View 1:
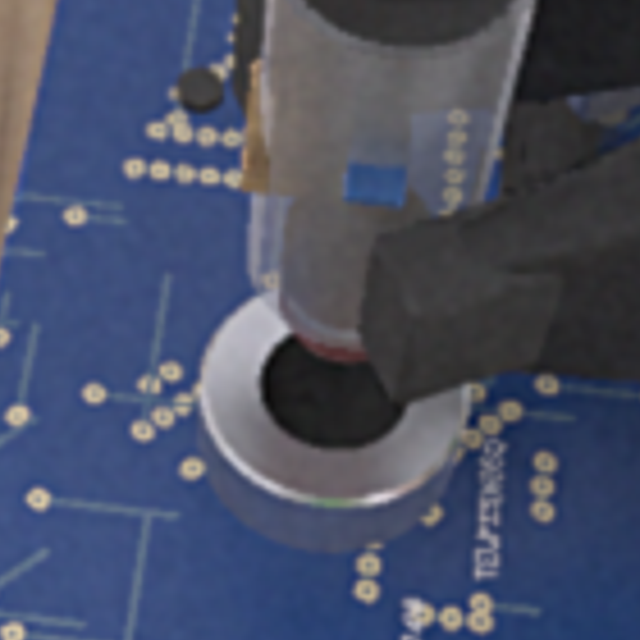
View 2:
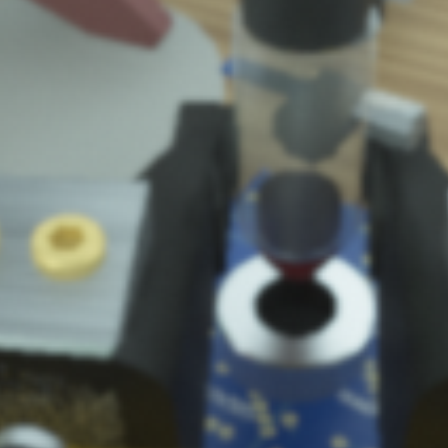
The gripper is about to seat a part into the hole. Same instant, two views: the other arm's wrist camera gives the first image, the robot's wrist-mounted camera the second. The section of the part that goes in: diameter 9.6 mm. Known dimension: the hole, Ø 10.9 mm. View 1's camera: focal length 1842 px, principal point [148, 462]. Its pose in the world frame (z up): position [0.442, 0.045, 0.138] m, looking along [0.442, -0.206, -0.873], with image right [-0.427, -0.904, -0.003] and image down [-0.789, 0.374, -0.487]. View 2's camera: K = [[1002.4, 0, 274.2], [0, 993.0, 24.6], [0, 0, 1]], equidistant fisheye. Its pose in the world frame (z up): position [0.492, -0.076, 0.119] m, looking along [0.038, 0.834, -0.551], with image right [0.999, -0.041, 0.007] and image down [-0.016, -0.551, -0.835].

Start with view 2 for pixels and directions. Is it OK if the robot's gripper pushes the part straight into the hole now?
Yes. It's lined up and straight, so push it straight in.
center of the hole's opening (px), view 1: [334, 385]
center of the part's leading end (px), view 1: [347, 314]
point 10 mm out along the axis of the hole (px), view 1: [347, 307]
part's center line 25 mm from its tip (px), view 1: [388, 64]
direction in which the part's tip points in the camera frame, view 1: [0.00, 0.49, 0.87]
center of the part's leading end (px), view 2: [297, 255]
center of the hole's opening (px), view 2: [296, 305]
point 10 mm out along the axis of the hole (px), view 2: [298, 249]
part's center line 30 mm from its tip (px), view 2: [304, 44]
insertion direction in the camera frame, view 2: [-0.01, 0.83, 0.55]
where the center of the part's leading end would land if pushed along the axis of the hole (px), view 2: [296, 305]
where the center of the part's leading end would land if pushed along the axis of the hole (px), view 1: [335, 385]
